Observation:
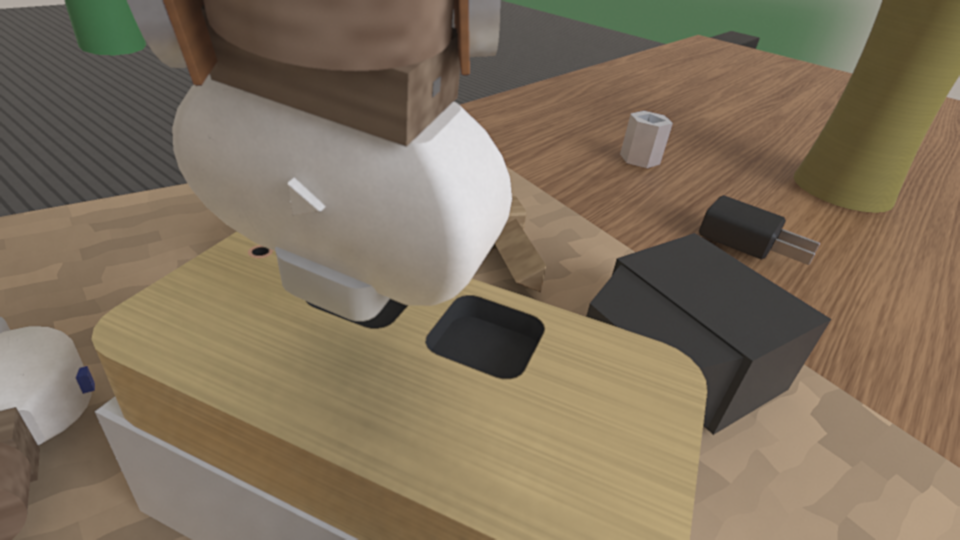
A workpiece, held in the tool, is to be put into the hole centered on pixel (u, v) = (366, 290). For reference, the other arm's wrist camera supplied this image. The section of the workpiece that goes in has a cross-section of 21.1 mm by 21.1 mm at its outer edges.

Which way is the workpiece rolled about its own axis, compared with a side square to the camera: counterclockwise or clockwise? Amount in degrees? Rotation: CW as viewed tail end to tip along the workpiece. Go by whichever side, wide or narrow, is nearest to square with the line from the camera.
Clockwise, 35°
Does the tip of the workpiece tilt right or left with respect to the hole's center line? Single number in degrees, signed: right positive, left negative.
1
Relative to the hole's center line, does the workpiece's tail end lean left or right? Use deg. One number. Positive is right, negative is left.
-1
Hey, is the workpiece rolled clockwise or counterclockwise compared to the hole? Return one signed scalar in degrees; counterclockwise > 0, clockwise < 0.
1
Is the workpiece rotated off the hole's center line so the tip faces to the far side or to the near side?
Far side
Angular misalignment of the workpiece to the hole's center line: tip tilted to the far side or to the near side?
Far side
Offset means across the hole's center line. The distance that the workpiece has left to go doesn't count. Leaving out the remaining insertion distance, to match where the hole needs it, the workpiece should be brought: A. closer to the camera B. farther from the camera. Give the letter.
B
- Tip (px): (350,274)
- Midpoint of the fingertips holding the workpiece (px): (340,54)
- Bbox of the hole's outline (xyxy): [296, 252, 431, 334]
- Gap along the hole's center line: 12.3 mm
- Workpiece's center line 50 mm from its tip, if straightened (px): (338,8)
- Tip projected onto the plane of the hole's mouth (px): (352,320)
